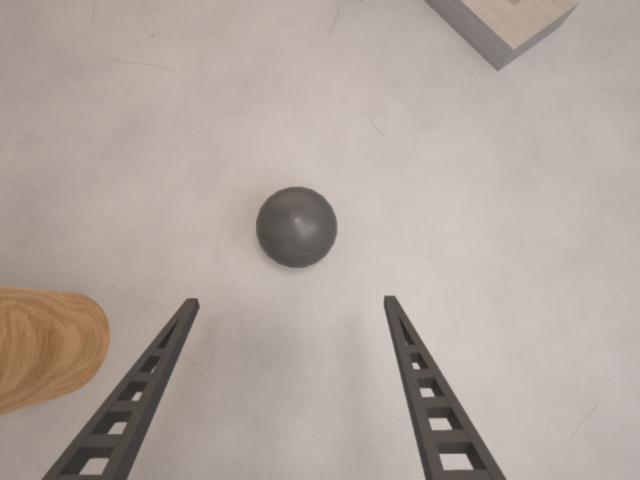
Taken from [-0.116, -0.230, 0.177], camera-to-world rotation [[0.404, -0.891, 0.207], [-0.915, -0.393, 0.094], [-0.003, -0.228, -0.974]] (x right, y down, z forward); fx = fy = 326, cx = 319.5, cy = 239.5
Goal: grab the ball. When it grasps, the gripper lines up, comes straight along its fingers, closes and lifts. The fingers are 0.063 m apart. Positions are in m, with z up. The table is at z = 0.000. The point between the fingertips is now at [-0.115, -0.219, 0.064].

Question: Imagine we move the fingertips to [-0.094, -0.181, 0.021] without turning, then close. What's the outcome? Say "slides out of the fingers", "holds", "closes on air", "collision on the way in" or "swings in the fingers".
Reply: collision on the way in

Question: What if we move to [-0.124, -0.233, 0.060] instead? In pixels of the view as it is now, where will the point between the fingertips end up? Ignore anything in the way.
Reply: [318, 344]

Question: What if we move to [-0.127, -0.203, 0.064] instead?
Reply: [234, 315]

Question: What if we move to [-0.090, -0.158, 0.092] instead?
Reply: [129, 131]

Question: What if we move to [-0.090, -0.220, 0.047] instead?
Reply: [325, 247]
